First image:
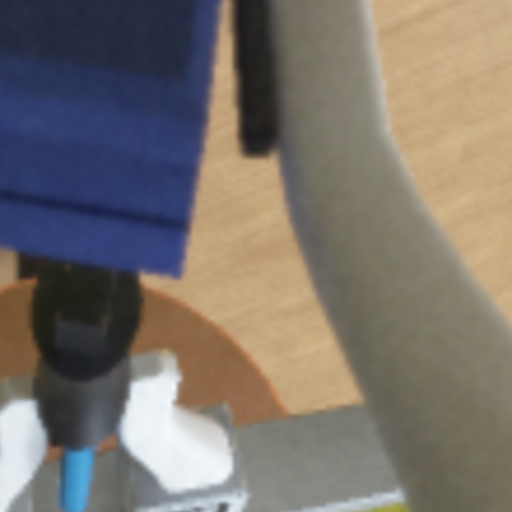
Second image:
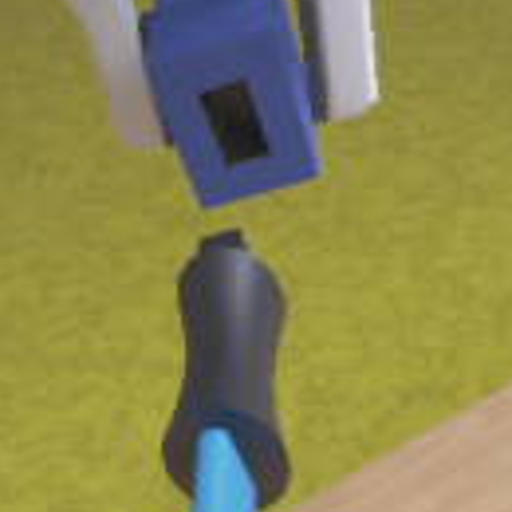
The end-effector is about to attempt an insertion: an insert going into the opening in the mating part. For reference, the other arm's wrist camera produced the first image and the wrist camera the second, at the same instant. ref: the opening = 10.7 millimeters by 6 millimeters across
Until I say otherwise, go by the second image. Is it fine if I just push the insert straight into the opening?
Yes. It's lined up and straight, so guide it straight in.
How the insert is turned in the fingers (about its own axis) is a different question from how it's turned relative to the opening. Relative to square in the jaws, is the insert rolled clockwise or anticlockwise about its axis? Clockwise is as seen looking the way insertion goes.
Anticlockwise
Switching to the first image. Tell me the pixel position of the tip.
[88, 277]
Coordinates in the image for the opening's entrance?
[91, 126]
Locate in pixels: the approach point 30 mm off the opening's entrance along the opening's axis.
[86, 280]
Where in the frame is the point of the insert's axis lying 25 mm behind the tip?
[83, 366]
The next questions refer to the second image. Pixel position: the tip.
[233, 264]
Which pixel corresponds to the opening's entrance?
[234, 125]
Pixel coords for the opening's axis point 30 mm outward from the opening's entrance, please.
[231, 262]
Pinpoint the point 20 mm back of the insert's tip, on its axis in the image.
[229, 389]
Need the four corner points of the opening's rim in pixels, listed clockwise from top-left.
[199, 95], [243, 81], [269, 154], [226, 166]
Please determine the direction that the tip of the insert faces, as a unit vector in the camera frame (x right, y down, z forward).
[0.02, -0.74, 0.67]
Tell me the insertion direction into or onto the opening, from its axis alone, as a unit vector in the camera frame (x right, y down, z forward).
[0.01, -0.74, 0.68]
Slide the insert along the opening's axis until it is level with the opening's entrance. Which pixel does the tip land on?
[236, 127]
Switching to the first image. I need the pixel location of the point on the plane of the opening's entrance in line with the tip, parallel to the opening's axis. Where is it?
[93, 123]
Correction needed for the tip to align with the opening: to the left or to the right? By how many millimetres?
0 mm
